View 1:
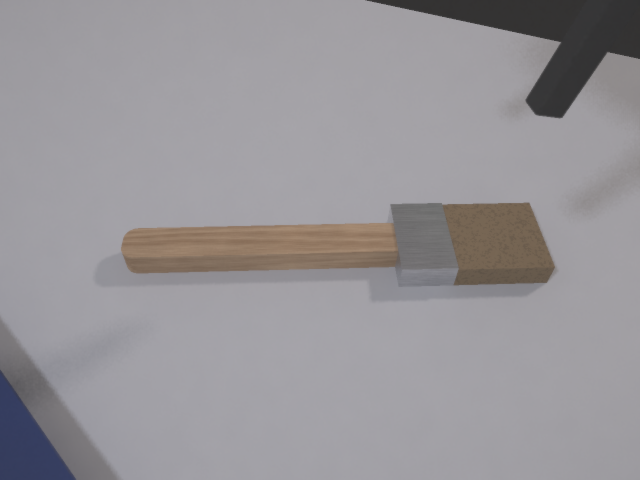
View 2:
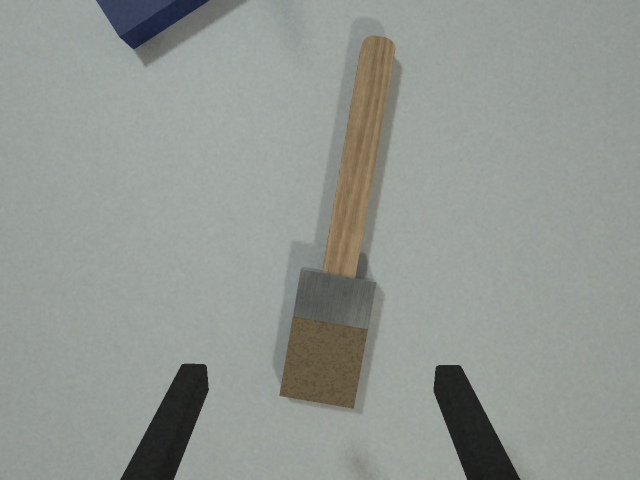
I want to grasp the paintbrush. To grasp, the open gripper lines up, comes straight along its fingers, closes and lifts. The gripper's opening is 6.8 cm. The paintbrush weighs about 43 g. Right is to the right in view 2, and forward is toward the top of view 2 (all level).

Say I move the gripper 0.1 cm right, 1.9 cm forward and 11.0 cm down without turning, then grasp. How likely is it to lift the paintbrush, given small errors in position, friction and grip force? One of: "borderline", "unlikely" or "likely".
likely
